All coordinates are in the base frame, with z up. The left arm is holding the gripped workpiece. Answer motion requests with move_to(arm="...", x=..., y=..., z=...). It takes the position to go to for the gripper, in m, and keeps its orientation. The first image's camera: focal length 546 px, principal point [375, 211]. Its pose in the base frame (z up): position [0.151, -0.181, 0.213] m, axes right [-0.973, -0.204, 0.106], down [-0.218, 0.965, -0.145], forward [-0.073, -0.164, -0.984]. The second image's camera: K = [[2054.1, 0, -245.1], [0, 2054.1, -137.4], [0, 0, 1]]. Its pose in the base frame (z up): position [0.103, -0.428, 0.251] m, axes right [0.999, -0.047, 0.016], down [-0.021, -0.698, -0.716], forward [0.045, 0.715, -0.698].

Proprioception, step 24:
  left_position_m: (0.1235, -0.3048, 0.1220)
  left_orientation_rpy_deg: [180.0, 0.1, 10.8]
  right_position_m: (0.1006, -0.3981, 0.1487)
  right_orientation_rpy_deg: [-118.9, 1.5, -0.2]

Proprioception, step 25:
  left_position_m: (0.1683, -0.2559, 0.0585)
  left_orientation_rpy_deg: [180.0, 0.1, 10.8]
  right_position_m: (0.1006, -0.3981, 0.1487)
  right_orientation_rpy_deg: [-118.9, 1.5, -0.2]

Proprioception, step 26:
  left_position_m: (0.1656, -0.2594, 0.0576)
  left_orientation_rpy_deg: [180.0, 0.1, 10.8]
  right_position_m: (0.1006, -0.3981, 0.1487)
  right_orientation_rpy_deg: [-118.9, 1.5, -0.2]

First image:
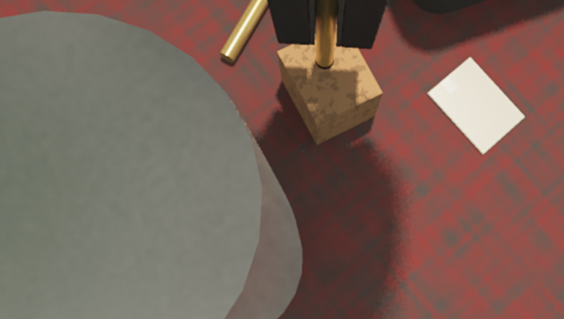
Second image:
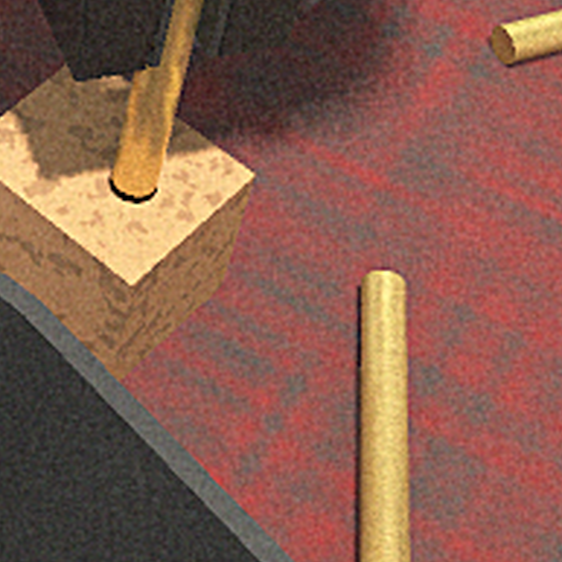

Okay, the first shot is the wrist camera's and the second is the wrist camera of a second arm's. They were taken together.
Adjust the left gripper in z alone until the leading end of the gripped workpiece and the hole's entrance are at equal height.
move_to(arm="left", x=0.1656, y=-0.2594, z=0.0560)
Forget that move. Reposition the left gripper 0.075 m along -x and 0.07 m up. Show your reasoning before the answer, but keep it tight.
Now at (0.1656, -0.2594, 0.0576)
Move by (-0.0750, 0.0000, 0.0700)
x: 0.1656 - 0.0750 = 0.0906
y: -0.2594 + 0.0000 = -0.2594
z: 0.0576 + 0.0700 = 0.1276
Answer: move_to(arm="left", x=0.0906, y=-0.2594, z=0.1276)
